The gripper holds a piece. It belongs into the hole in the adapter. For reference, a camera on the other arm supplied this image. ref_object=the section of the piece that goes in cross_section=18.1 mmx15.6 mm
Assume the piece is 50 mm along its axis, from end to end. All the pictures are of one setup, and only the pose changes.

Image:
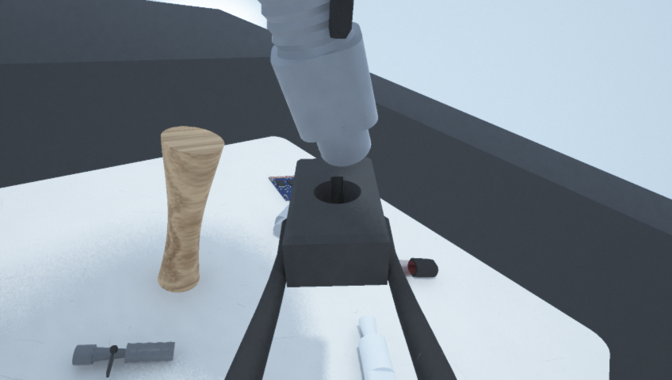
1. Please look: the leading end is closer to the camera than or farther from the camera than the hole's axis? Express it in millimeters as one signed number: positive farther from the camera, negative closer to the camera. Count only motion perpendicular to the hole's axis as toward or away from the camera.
-2.6
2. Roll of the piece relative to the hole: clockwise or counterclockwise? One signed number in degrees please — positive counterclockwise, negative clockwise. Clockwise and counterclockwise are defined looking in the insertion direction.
1
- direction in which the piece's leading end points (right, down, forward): [0.23, 0.66, 0.71]

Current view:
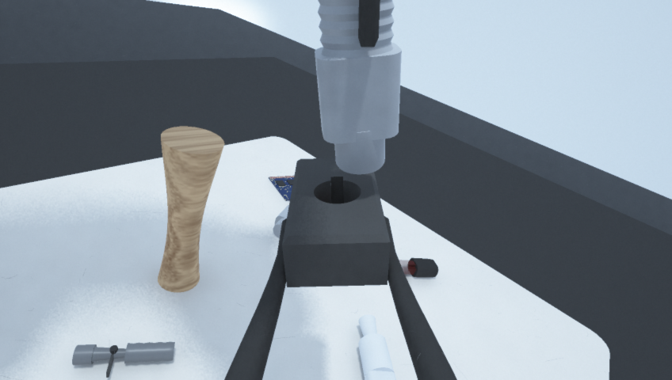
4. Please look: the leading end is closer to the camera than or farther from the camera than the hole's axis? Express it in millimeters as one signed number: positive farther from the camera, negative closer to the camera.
0.3
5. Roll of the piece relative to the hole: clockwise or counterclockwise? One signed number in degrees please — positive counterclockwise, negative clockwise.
6
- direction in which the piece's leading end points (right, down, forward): [0.06, 0.82, 0.57]

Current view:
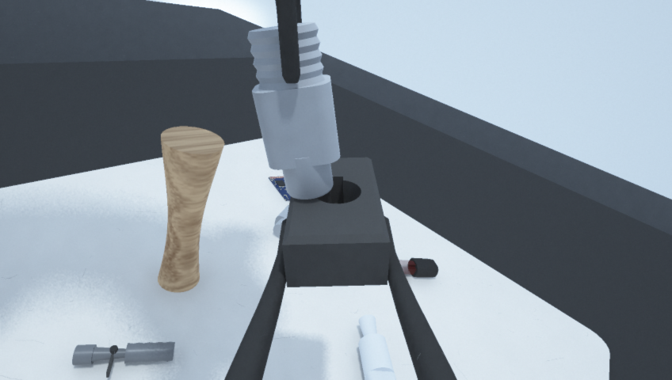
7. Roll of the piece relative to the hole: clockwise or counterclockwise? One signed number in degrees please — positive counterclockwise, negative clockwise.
1
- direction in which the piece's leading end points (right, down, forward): [0.12, 0.87, 0.48]

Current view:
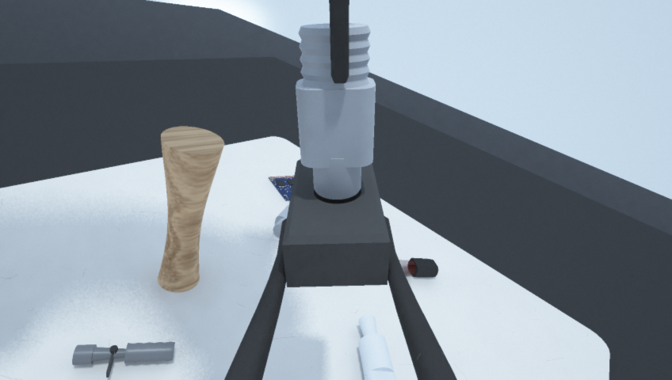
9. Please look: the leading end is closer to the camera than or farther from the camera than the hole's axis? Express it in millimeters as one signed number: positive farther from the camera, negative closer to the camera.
0.0
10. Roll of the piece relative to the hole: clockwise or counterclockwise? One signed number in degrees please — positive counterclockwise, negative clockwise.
0
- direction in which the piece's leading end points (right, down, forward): [0.02, 0.87, 0.50]
